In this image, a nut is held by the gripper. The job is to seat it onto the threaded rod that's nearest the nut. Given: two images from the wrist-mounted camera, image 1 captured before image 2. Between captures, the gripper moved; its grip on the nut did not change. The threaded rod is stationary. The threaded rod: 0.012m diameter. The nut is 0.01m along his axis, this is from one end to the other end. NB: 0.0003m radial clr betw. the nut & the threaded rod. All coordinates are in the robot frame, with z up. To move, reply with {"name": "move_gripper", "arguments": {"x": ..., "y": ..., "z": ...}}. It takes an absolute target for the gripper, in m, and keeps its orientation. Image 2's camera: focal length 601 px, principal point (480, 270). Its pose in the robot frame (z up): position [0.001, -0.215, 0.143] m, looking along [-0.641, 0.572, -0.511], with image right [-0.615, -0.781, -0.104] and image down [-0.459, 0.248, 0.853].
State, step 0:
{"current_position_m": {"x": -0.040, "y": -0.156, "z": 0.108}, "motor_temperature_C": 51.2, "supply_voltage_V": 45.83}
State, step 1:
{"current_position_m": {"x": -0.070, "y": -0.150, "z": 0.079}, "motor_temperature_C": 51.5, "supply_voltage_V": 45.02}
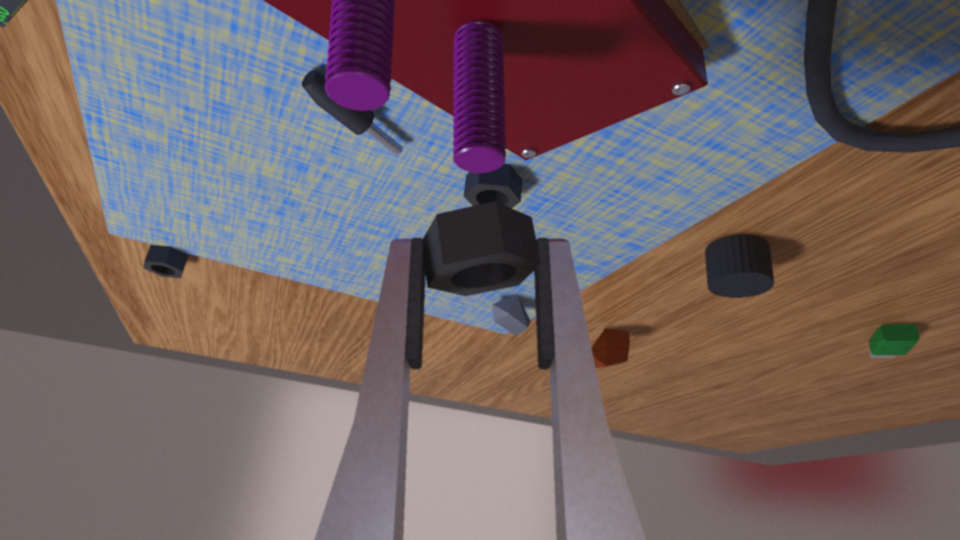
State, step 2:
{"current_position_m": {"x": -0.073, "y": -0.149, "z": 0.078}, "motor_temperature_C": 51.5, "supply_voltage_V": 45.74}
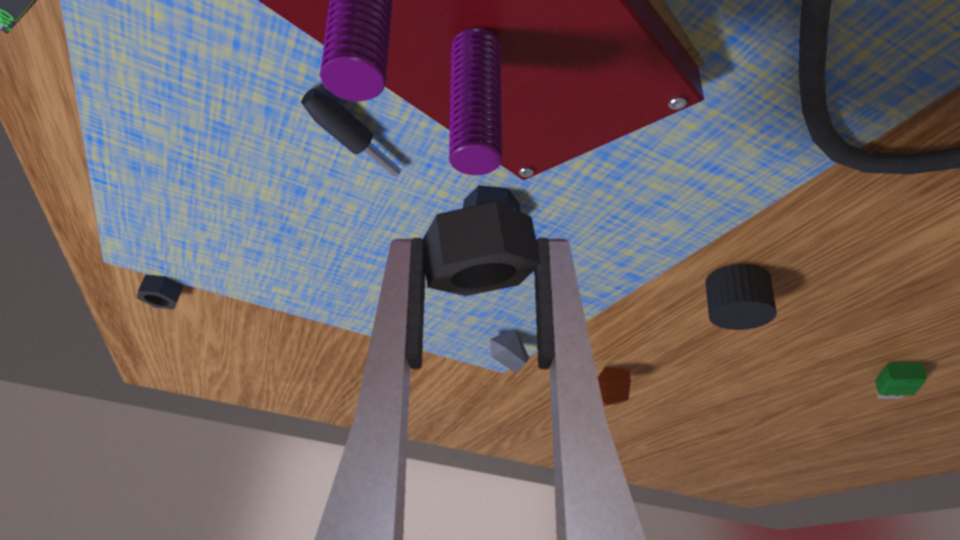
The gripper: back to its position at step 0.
{"name": "move_gripper", "arguments": {"x": -0.040, "y": -0.156, "z": 0.108}}
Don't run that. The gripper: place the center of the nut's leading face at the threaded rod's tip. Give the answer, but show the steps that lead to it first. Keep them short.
Now at {"x": -0.073, "y": -0.149, "z": 0.078}
Move by {"x": -0.002, "y": 0.004, "z": -0.020}
x: -0.073 - 0.002 = -0.075
y: -0.149 + 0.004 = -0.145
z: 0.078 - 0.020 = 0.058
Final answer: {"name": "move_gripper", "arguments": {"x": -0.075, "y": -0.145, "z": 0.058}}
